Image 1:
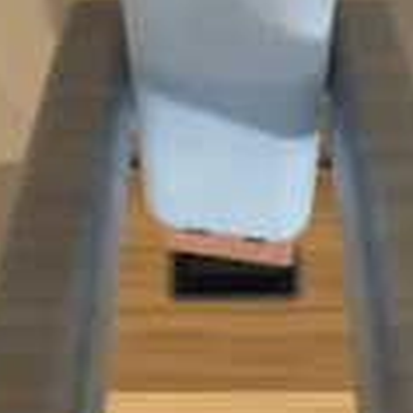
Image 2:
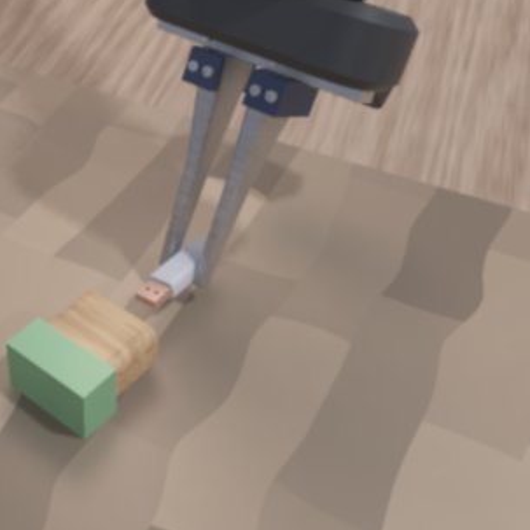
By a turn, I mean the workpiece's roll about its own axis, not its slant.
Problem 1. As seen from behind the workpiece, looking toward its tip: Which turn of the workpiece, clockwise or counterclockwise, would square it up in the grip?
counterclockwise

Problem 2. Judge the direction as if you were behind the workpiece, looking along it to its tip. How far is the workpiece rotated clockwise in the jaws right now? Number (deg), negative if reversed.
8.7

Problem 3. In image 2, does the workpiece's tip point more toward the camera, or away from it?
toward

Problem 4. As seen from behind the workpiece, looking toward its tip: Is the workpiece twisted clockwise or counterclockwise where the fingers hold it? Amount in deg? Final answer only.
8.7° clockwise

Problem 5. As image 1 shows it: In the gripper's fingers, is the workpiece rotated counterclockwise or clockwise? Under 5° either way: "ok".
clockwise
